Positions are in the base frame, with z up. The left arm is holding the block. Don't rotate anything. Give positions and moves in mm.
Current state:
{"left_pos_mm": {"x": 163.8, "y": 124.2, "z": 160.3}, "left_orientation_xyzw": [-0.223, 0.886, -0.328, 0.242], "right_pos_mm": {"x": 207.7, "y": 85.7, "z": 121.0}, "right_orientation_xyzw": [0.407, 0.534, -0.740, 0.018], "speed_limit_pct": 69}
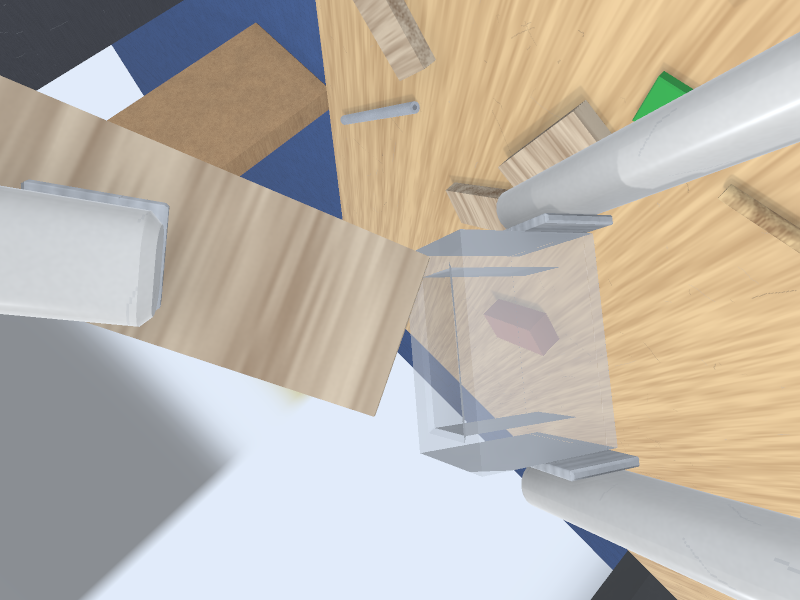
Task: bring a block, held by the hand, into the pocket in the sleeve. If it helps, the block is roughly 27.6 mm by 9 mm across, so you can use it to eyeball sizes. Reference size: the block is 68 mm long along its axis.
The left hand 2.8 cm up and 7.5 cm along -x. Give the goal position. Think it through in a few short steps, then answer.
Now at {"x": 163.8, "y": 124.2, "z": 160.3}
Move by {"x": -75.0, "y": 0.0, "z": 28.0}
x: 163.8 - 75.0 = 88.8
y: 124.2 + 0.0 = 124.2
z: 160.3 + 28.0 = 188.3
Answer: {"x": 88.8, "y": 124.2, "z": 188.3}
